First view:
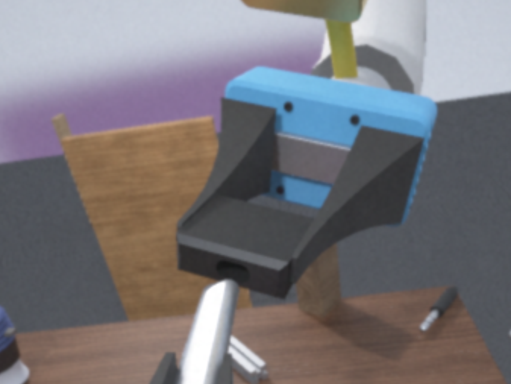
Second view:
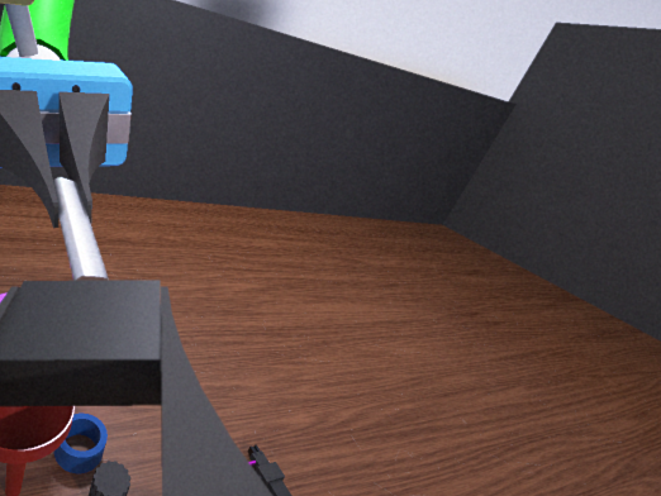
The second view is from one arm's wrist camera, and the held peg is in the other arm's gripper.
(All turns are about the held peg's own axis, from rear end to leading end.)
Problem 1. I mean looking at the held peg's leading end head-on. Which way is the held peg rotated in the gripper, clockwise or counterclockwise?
clockwise
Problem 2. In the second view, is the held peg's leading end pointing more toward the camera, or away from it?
toward
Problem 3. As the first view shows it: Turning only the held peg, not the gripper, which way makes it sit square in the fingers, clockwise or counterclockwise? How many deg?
clockwise, 19 deg
